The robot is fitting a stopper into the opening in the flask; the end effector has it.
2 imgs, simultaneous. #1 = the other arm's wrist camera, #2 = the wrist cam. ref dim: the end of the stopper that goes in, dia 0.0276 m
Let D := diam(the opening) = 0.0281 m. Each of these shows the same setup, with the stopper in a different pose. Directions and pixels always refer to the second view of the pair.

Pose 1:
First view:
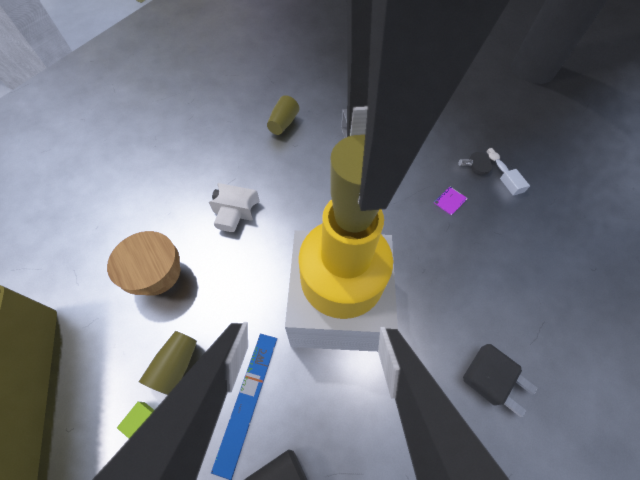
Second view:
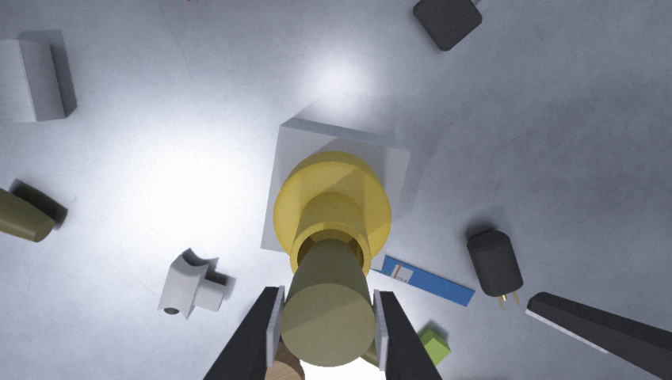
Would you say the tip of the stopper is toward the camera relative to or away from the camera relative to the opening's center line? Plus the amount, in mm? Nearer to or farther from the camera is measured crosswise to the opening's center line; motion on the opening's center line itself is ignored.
0 mm
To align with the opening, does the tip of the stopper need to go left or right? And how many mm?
0 mm
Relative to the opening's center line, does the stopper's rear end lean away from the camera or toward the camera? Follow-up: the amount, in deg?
0.0°
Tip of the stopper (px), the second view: (330, 261)
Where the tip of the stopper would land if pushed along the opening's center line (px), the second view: (330, 260)
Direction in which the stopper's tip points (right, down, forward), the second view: [0.00, -0.26, 0.97]

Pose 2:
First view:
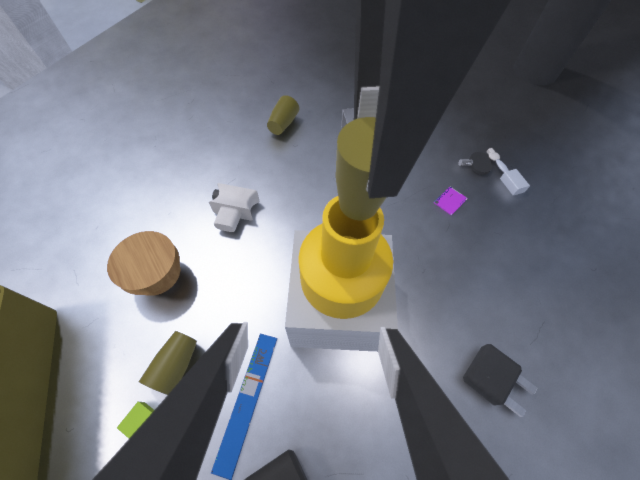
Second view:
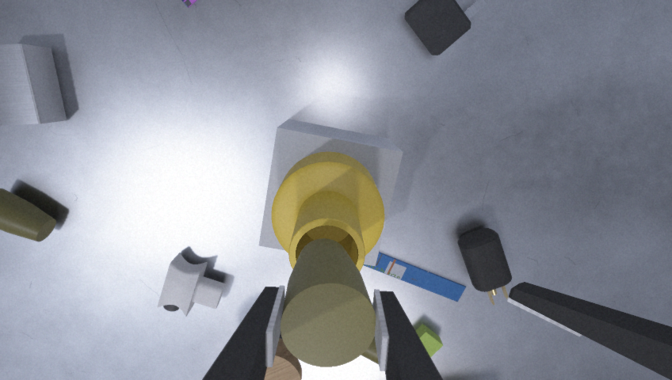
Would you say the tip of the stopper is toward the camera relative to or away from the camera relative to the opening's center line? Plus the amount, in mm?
2 mm toward
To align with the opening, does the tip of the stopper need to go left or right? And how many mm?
1 mm right
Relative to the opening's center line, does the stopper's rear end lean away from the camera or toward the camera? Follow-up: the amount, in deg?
0.2° toward
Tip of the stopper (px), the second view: (323, 261)
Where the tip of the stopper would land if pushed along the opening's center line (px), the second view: (323, 250)
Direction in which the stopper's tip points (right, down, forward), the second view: [-0.07, -0.26, 0.96]

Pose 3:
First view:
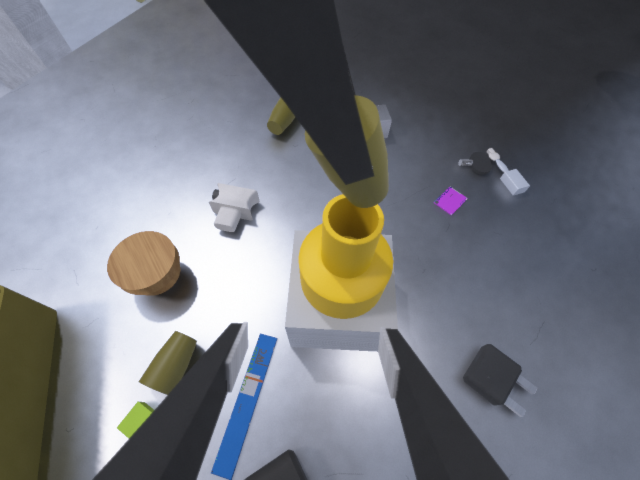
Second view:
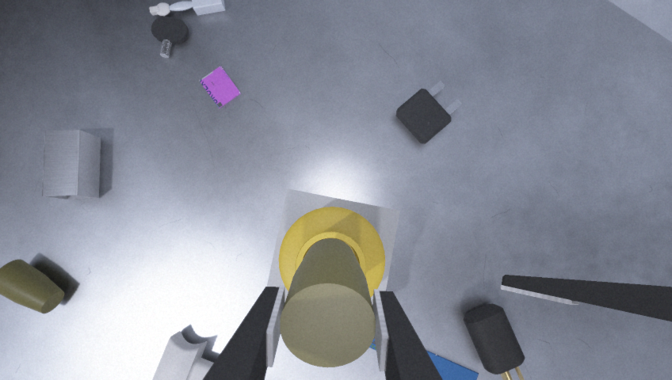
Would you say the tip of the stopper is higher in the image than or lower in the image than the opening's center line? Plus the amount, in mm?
5 mm higher
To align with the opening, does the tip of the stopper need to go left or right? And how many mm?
0 mm
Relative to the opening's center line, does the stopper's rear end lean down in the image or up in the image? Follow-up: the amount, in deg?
21.4° down
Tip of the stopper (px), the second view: (330, 261)
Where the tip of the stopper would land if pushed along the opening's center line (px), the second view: (331, 257)
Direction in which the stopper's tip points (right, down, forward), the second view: [0.00, -0.26, 0.97]

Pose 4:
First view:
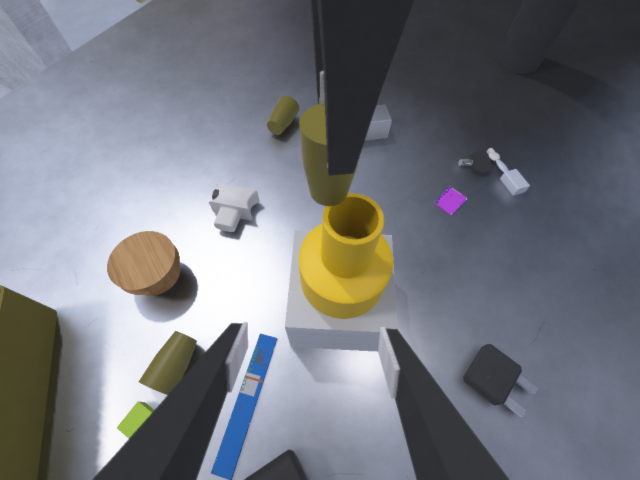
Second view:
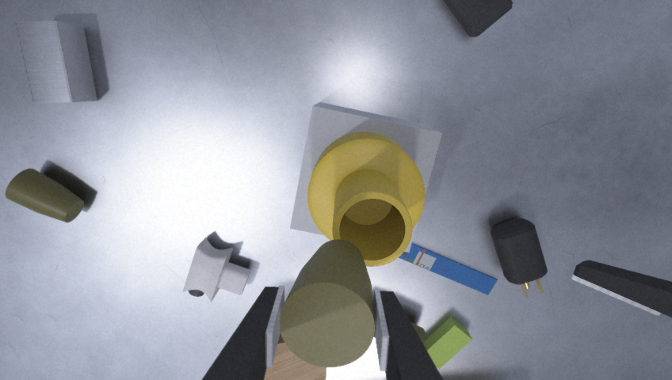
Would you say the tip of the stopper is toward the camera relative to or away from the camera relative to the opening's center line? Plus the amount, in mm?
11 mm away
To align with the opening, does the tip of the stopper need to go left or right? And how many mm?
15 mm right
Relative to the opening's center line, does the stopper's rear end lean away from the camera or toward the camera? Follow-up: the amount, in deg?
0.8° toward
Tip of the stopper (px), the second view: (338, 262)
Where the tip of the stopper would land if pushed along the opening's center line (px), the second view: (339, 255)
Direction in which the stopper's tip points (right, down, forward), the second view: [0.09, -0.25, 0.96]

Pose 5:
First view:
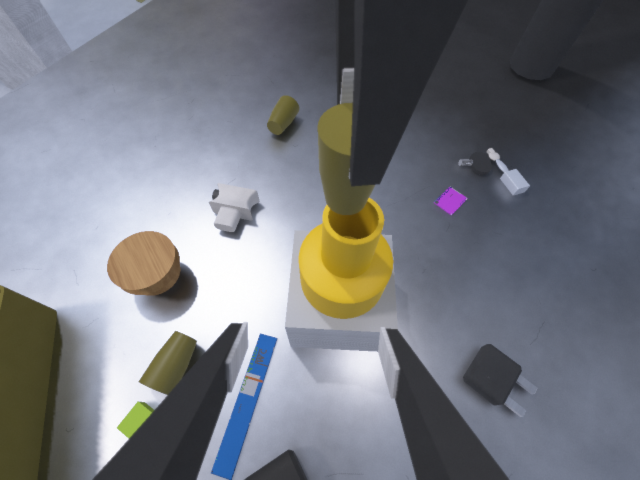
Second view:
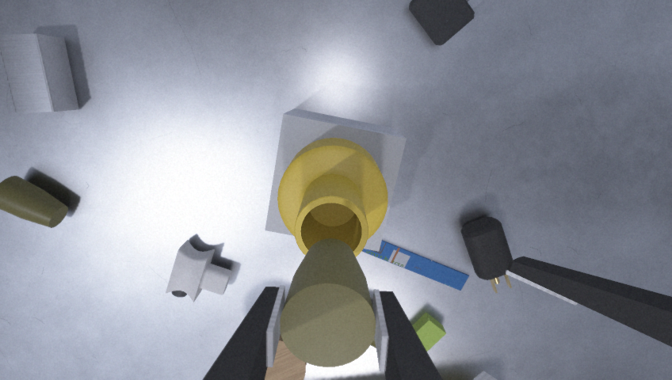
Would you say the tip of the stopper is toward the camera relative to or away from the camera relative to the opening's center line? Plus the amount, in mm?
6 mm away
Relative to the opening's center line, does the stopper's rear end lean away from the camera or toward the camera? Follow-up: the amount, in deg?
0.0°
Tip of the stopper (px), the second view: (330, 261)
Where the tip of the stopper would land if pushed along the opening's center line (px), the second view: (331, 243)
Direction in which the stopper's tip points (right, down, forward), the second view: [0.00, -0.26, 0.97]
